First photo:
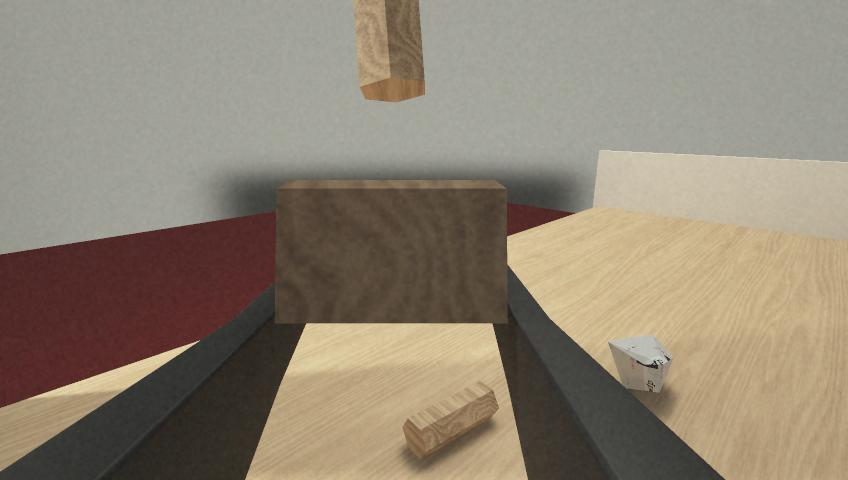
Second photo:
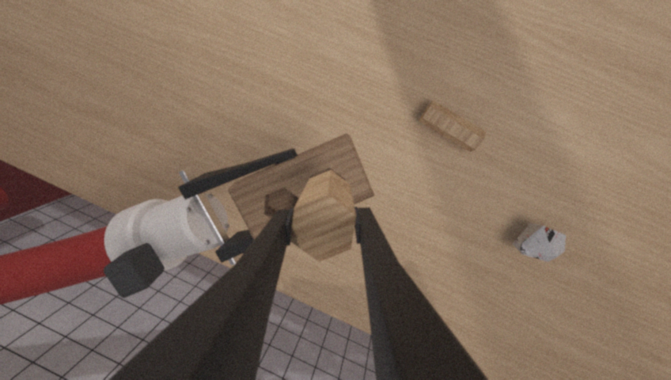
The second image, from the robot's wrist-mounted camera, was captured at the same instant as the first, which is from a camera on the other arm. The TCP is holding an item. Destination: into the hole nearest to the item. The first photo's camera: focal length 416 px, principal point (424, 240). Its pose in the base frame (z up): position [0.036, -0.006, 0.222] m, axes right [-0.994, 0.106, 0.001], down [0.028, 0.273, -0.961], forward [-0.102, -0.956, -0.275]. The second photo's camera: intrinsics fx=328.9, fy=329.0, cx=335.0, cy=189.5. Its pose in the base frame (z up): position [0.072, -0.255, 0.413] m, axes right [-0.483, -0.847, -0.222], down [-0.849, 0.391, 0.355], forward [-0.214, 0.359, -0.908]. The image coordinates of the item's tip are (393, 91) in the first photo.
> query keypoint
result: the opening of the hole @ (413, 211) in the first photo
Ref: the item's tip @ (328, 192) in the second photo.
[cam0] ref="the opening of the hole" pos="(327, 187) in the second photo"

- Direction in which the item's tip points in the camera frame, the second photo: [0.01, -0.20, 0.98]
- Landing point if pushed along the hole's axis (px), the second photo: (325, 176)
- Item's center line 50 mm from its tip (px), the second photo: (324, 215)
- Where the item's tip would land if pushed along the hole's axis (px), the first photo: (393, 212)
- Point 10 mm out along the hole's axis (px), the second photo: (327, 190)
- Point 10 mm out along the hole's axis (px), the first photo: (413, 185)
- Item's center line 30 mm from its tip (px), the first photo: (387, 14)
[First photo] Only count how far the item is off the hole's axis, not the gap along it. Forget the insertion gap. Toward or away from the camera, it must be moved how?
Toward the camera
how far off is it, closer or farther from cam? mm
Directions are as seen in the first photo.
farther, 2 mm
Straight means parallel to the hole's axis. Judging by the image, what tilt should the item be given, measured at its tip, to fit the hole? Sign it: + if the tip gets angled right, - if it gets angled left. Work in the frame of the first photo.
-4°
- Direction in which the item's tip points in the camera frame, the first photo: [0.07, 1.00, 0.01]
